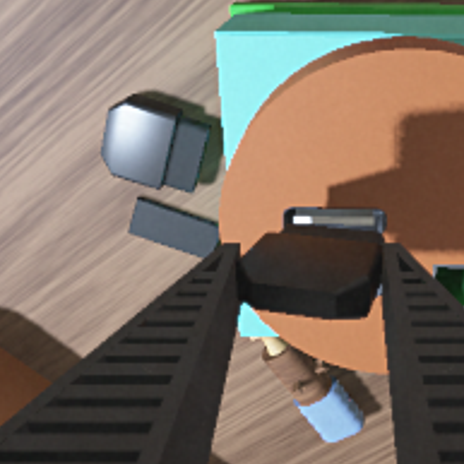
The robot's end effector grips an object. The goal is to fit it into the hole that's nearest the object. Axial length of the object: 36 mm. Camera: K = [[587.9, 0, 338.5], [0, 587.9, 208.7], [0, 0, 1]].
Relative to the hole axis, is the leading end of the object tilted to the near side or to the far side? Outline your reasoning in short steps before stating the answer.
Leading end at [333, 240]
30 mm back along its center line: [301, 288]
If it were straight, that would be at [330, 305]
The difference has a component of 12.8 px to the near side
At about 3.66 px/mm, that's 12.8 / 3.66 = 3.5 mm
Its tail end leans asin(3.5 / 30) = 7° that way, so its leading end points to the far side
So: far side
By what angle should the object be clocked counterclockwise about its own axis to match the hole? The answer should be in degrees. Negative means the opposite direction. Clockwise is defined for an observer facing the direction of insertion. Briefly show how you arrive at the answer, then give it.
Across its leading end, its midline runs from [283, 234] to [385, 245]
Matched to the hole, that would run from [283, 234] to [385, 246]
So it's rolled about 1° counterclockwise
So: -1
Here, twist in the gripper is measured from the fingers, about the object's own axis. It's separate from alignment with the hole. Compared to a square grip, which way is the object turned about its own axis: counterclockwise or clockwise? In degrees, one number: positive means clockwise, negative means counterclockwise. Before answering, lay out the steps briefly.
Across its leading end, its midline runs from [283, 234] to [385, 245]
Square in the fingers, that would run from [283, 235] to [385, 244]
So it's rolled about 1° clockwise
So: 1
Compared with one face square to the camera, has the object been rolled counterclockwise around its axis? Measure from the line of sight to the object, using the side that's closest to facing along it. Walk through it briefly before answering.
Across its leading end, its midline runs from [283, 234] to [385, 245]
Square to the camera, that would run from [290, 210] to [377, 269]
So it's rolled about 30° counterclockwise
So: yes
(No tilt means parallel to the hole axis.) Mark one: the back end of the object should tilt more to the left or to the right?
right
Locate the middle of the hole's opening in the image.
[334, 221]
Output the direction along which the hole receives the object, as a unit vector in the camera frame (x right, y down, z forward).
[0.02, -0.45, 0.89]
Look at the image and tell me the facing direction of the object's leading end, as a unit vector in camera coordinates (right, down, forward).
[0.24, -0.32, 0.92]
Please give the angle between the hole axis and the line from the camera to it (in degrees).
28
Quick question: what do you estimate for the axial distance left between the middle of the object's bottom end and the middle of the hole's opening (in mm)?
10.0
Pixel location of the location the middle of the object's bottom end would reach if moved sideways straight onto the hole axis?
[333, 238]
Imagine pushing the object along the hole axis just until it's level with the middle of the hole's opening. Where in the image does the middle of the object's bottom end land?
[334, 222]
